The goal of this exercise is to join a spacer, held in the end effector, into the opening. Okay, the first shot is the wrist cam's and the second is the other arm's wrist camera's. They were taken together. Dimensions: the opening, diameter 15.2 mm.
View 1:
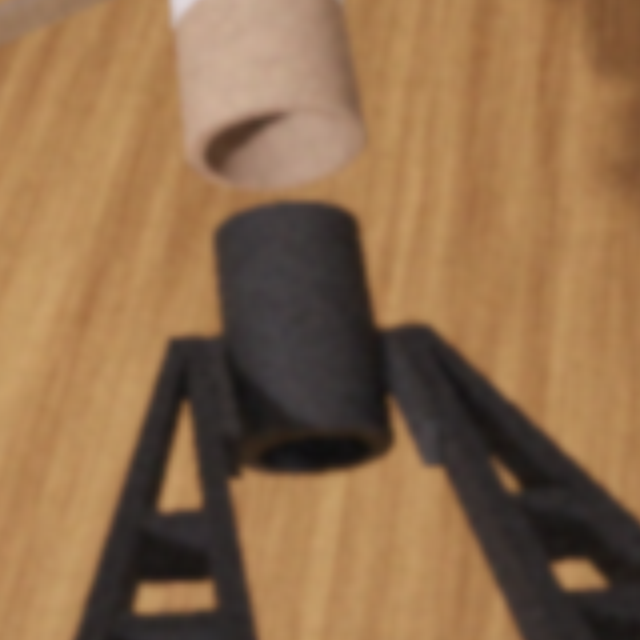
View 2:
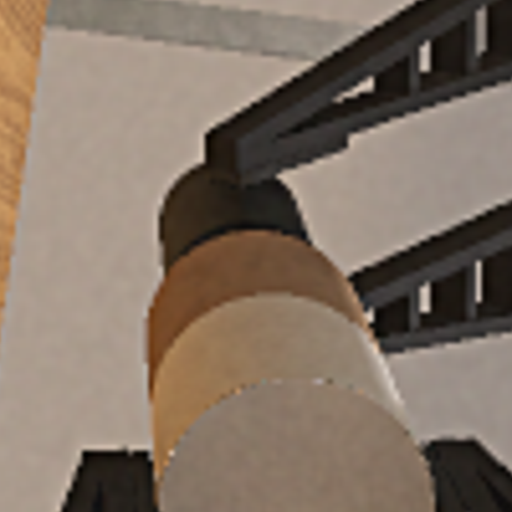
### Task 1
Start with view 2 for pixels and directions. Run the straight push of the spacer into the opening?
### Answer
Yes. It's lined up and straight, so guide it straight in.
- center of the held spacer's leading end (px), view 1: (285, 233)
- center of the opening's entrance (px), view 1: (276, 150)
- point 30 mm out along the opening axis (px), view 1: (317, 452)
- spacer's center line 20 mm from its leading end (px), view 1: (313, 442)
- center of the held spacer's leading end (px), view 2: (246, 298)
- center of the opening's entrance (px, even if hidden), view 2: (254, 334)
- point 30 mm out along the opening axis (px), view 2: (227, 223)
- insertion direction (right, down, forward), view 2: [-0.03, 0.15, -0.99]
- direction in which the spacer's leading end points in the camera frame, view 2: [-0.03, 0.15, -0.99]
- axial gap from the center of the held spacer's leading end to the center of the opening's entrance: 9.2 mm
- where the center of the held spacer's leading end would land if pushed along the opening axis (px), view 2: (255, 337)
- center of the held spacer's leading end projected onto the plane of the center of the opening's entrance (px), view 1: (274, 150)
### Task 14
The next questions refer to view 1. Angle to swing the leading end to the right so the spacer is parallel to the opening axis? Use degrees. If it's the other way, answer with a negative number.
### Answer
0
